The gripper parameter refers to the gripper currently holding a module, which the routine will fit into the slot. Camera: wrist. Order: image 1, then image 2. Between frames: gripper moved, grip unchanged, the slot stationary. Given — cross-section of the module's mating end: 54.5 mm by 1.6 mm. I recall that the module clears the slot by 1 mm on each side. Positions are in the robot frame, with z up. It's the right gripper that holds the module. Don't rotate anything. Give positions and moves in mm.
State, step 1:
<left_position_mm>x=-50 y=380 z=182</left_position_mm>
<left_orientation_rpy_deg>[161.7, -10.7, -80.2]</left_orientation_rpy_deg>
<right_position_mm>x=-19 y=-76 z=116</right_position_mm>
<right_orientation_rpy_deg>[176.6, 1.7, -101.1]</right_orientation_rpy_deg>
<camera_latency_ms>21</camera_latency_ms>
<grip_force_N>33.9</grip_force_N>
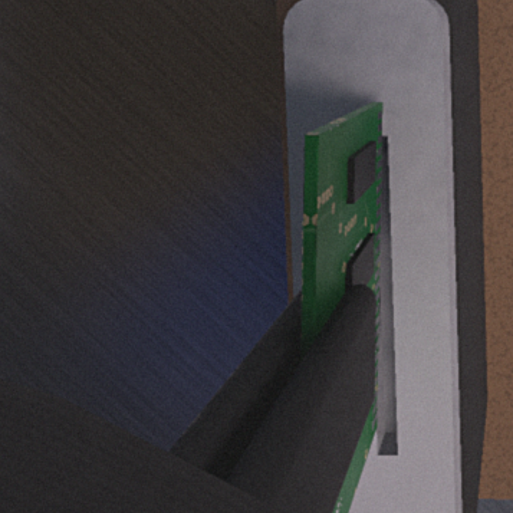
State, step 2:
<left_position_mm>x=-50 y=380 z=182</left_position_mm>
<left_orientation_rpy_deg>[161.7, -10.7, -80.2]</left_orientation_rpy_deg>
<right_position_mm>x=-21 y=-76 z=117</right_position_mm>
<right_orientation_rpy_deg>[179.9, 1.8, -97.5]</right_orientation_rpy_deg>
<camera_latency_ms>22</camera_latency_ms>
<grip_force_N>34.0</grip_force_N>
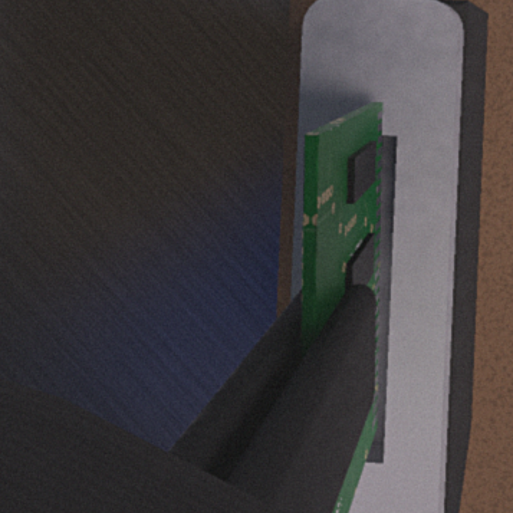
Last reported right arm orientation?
[179.9, 1.8, -97.5]
